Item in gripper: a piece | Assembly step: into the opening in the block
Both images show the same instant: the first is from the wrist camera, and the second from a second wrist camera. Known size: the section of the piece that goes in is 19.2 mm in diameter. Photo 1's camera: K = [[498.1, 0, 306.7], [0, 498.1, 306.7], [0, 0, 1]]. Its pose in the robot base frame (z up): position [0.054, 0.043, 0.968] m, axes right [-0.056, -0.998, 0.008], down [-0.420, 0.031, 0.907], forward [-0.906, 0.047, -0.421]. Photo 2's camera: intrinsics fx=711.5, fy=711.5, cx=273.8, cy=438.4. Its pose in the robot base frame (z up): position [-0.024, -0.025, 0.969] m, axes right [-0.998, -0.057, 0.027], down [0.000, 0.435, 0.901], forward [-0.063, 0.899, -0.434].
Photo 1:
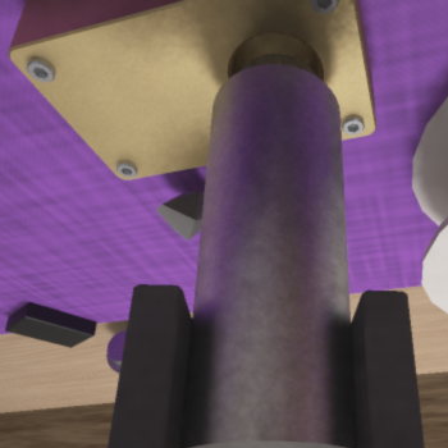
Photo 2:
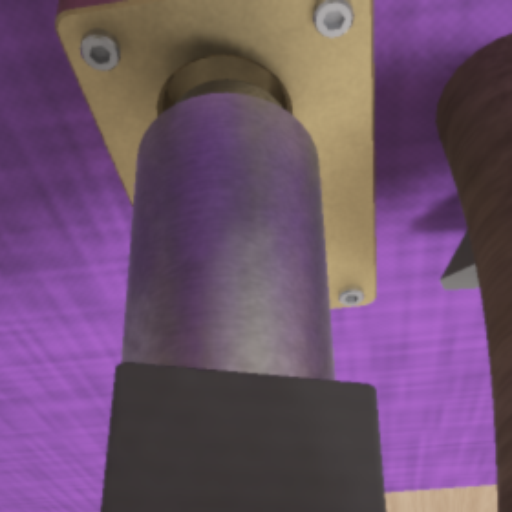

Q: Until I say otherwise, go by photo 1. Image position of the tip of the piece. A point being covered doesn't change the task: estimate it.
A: [277, 90]
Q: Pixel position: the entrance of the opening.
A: [276, 76]
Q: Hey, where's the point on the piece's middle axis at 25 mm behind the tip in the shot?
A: [275, 182]
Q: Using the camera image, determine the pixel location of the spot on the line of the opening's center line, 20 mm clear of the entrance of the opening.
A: [274, 146]
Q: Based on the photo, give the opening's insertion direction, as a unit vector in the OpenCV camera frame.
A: [-0.01, -0.91, 0.42]
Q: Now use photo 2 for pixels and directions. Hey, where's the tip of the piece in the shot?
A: [228, 131]
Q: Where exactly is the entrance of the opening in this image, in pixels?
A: [225, 116]
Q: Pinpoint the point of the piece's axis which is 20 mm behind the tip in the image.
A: [228, 233]
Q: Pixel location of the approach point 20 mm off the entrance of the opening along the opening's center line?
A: [224, 215]
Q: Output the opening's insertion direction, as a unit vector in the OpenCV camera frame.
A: [-0.03, -0.90, 0.43]
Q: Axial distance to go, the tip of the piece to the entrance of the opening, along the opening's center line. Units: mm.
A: 3.7 mm
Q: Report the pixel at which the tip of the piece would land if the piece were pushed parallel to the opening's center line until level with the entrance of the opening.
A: [228, 115]
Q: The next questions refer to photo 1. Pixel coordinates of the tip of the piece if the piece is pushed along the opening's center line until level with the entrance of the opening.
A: [277, 78]
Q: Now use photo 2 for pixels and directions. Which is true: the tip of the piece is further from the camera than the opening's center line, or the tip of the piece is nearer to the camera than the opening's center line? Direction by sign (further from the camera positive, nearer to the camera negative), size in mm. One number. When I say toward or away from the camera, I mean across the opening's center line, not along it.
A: -0.3
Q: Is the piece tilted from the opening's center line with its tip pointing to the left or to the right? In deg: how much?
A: 0.0 degrees
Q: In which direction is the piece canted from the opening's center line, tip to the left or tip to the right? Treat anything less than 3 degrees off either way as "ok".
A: ok
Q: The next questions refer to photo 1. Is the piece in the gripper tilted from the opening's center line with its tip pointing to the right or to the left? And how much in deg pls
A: 0.0 degrees
